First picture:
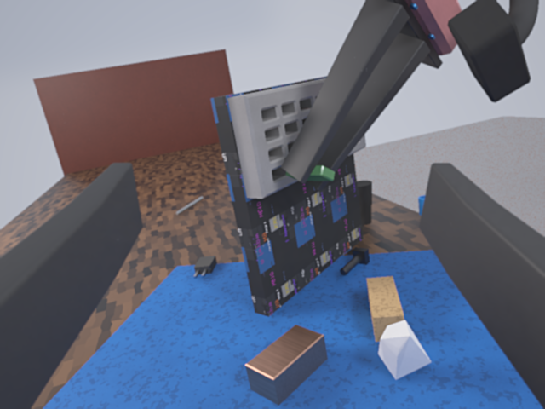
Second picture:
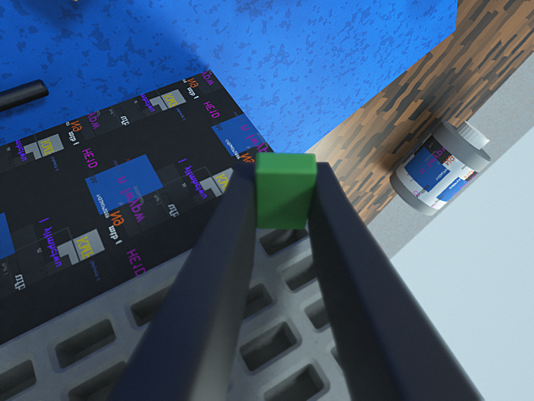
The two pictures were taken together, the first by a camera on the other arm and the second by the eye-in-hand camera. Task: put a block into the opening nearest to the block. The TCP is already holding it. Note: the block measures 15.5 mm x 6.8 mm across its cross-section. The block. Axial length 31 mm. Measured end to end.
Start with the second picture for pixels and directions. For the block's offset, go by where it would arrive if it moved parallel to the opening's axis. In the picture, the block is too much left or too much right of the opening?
Too much left

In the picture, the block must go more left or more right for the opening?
More right

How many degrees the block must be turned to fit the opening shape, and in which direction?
31.0° counterclockwise

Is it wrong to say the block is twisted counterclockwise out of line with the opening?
Yes

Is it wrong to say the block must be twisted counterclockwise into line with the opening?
No
